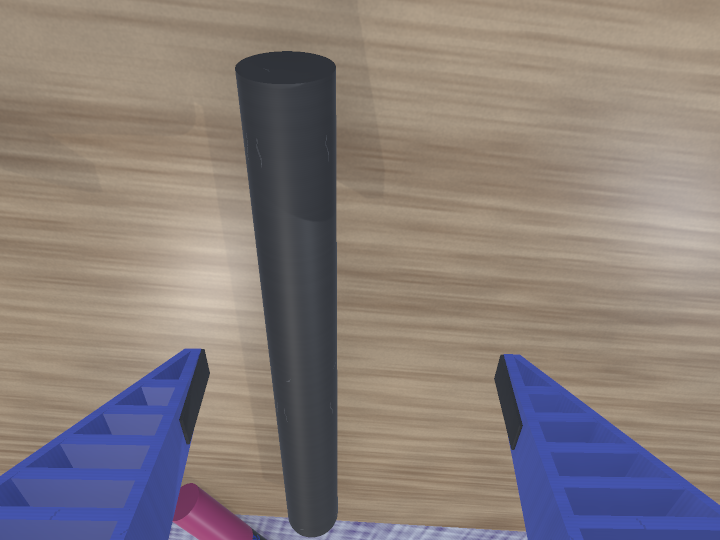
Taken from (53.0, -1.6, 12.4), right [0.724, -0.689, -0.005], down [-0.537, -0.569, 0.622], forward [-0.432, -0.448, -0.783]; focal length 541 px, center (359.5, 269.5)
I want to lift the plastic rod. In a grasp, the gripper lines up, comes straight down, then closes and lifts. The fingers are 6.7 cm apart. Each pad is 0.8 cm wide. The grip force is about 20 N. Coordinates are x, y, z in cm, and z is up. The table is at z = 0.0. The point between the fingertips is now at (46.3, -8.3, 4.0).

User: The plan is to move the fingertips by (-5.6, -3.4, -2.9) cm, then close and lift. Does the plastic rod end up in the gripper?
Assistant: Yes

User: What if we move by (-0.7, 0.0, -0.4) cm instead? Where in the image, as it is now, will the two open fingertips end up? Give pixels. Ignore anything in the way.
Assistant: (192, 364) and (469, 369)

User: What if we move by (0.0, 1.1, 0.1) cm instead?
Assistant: (165, 338) and (468, 344)

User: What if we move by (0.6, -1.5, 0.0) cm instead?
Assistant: (273, 381) and (553, 386)

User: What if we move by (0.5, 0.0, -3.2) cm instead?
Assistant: (246, 265) and (490, 270)

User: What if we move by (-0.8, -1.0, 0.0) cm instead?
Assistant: (220, 395) and (493, 400)

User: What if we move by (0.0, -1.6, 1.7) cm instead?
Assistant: (249, 454) and (553, 459)

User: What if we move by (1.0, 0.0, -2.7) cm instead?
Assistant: (251, 266) and (507, 272)

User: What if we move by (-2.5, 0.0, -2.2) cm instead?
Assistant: (172, 342) and (408, 347)
